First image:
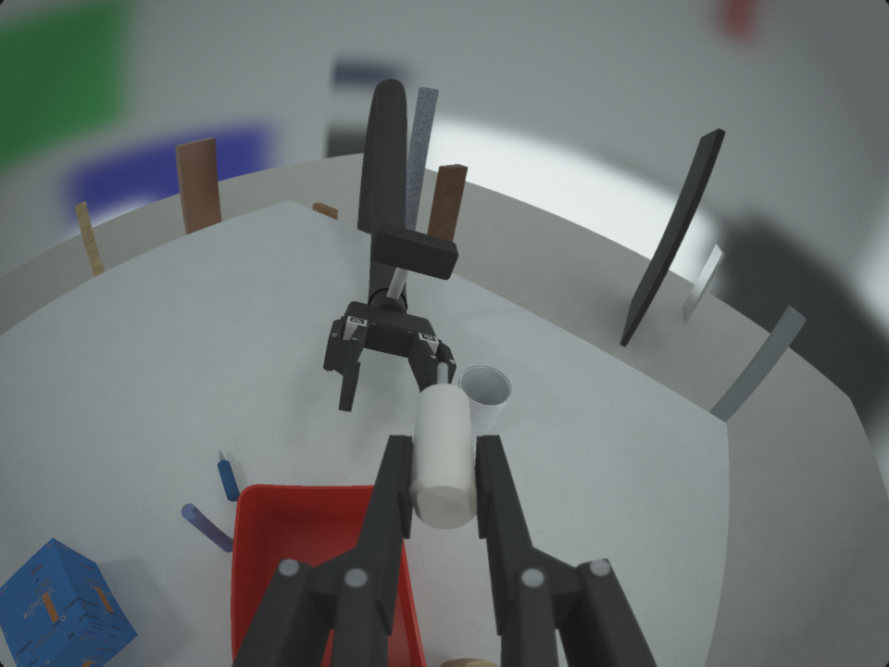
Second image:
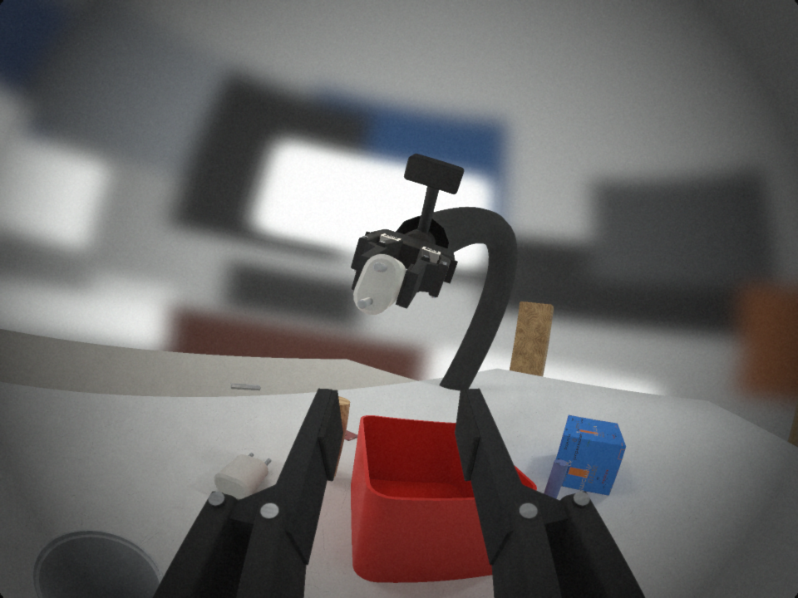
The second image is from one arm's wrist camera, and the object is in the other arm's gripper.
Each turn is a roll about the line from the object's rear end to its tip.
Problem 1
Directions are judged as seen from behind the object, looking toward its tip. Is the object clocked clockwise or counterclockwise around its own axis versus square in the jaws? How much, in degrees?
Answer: 5 deg counterclockwise
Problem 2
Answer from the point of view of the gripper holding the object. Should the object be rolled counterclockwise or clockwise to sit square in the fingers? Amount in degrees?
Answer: 5 deg clockwise
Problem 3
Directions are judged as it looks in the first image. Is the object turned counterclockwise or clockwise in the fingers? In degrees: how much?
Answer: 5 deg counterclockwise
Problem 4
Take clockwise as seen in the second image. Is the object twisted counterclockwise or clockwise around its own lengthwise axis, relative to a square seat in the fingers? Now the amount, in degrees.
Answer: 5 deg clockwise
